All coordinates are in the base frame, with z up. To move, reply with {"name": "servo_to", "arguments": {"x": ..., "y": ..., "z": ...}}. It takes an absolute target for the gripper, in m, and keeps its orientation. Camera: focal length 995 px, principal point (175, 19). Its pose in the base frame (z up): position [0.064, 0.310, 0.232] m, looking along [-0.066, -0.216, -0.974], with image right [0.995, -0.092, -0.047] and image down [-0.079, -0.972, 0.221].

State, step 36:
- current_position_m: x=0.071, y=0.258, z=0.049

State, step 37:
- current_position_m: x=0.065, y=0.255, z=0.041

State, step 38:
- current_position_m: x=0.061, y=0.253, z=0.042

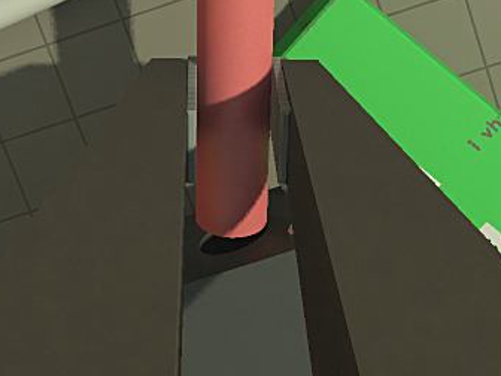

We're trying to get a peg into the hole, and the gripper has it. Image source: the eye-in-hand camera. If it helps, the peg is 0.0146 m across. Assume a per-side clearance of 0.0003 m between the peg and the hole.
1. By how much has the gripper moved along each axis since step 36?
x=-0.010, y=-0.005, z=-0.007

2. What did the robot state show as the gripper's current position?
x=0.061, y=0.253, z=0.042
